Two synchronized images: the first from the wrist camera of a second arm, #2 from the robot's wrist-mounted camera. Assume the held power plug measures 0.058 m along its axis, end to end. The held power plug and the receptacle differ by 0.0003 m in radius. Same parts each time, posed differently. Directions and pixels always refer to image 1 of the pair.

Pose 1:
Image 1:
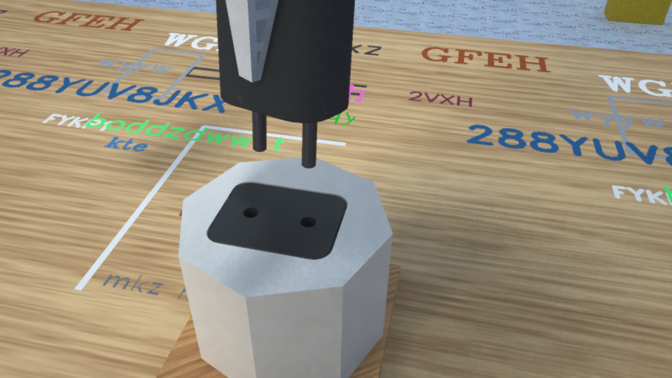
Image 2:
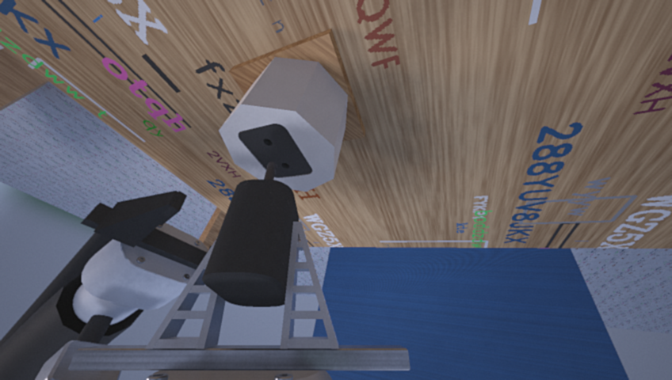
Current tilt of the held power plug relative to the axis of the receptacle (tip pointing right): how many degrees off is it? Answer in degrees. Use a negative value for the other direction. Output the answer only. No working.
-3
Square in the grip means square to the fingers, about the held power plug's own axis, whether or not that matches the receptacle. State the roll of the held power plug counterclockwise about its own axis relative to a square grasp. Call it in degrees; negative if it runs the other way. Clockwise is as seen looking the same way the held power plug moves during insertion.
0
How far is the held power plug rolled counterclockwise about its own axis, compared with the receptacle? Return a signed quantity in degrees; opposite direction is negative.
-21
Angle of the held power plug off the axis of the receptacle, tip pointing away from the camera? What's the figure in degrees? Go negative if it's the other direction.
-10
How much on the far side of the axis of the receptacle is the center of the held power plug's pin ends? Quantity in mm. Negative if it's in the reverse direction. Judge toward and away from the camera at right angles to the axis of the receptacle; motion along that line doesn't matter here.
+6
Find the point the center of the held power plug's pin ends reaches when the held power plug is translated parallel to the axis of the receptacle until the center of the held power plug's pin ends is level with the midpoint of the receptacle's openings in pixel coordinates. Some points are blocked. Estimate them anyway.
(286,204)
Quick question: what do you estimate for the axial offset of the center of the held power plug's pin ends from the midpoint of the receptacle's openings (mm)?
18 mm

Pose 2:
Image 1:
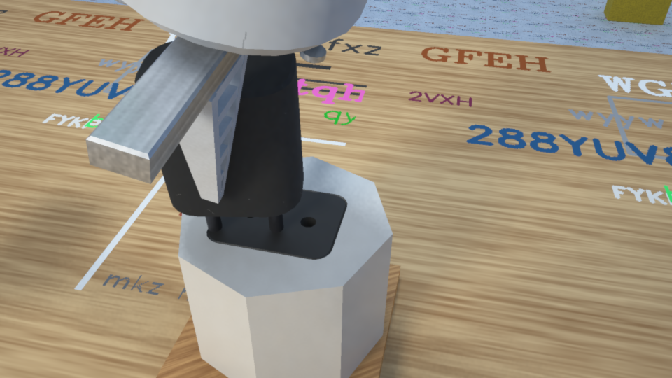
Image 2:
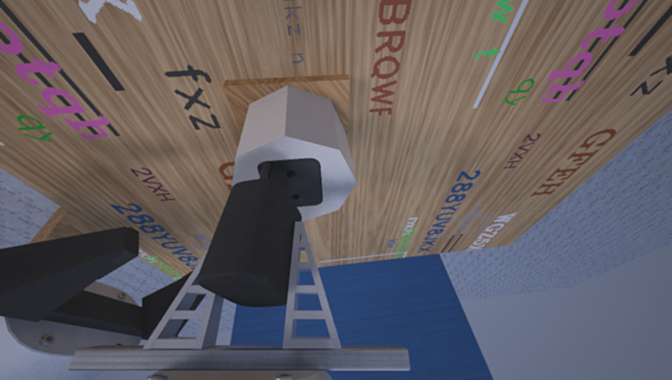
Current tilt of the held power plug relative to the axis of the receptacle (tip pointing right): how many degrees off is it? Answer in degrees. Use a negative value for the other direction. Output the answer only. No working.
+2
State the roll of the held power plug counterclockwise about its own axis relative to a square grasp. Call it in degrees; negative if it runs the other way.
+12
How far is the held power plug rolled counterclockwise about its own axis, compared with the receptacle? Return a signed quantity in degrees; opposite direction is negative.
+12
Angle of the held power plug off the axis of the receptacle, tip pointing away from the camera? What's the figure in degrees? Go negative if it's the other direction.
+6
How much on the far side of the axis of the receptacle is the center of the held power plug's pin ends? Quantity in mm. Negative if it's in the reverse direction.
-4
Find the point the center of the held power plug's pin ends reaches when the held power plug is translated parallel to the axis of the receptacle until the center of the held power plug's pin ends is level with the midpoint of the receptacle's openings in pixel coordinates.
(246,229)
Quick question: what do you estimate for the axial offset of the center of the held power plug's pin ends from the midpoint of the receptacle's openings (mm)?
0 mm
